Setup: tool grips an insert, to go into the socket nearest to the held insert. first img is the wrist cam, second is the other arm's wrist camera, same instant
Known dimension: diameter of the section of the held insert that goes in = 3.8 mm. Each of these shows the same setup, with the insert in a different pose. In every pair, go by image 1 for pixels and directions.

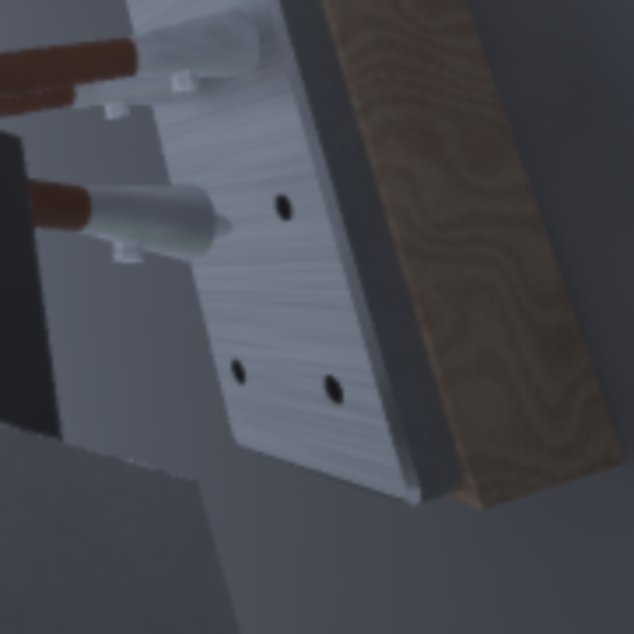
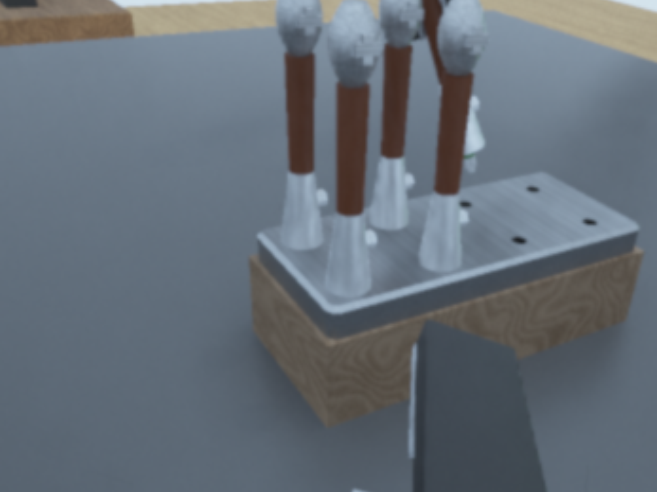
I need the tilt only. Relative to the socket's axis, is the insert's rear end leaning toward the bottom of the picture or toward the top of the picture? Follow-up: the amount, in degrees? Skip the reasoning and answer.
up, 14 degrees
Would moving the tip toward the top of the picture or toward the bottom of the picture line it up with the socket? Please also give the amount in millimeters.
up, 1.3 mm
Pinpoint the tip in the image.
(228, 227)
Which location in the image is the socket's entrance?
(283, 207)
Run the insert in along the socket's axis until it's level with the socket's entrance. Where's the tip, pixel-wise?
(285, 215)

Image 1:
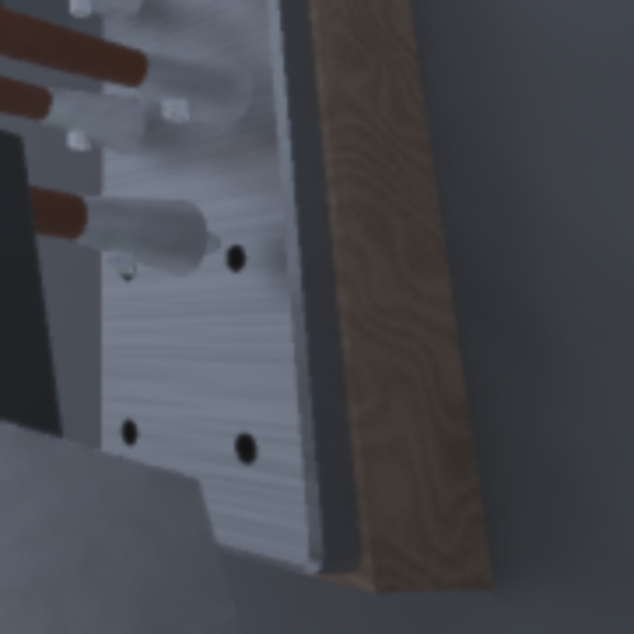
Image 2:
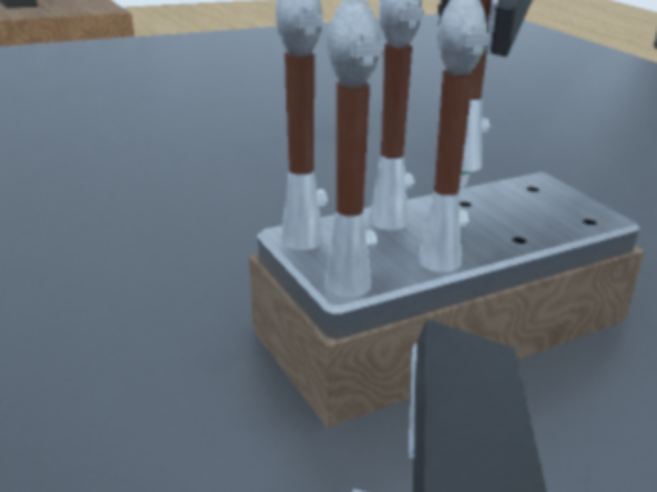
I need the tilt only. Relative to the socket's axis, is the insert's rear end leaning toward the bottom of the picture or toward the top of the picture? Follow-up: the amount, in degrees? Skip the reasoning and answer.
0 degrees
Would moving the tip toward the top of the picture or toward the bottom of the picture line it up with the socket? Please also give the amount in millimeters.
down, 1.6 mm
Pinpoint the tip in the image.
(217, 244)
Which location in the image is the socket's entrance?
(235, 258)
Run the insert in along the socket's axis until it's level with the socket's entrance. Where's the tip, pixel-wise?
(241, 249)

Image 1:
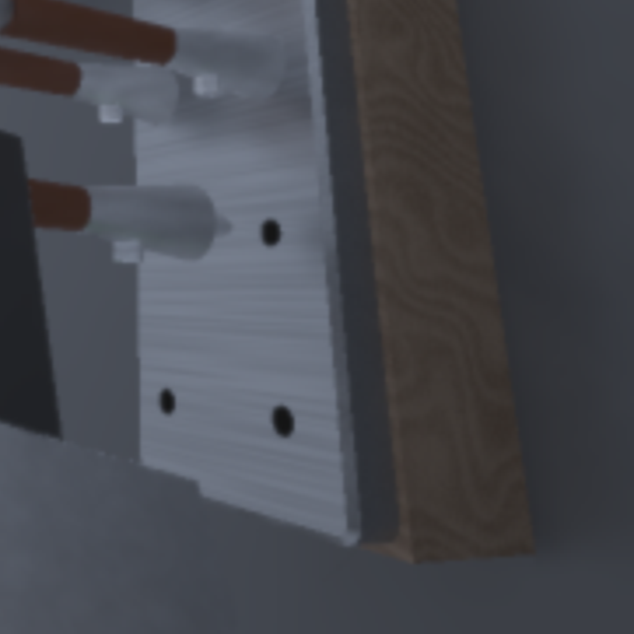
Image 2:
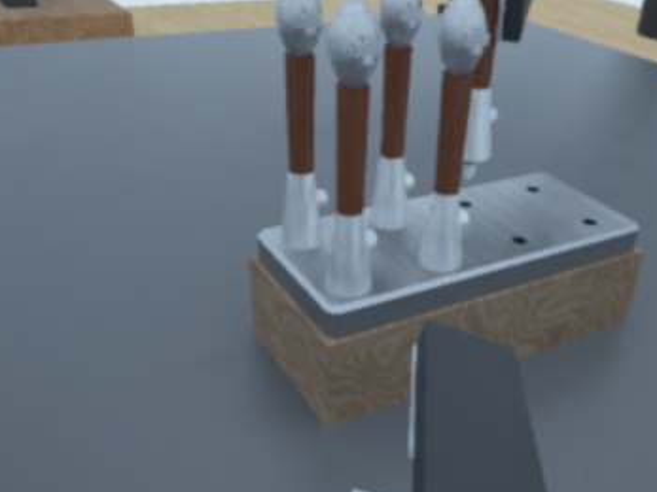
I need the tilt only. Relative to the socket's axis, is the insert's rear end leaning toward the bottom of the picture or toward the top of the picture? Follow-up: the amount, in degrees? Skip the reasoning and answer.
0 degrees
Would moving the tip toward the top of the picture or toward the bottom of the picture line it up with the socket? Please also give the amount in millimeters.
down, 0.1 mm
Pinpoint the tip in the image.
(228, 227)
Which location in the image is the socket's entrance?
(270, 232)
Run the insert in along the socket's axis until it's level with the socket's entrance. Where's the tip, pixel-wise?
(270, 232)
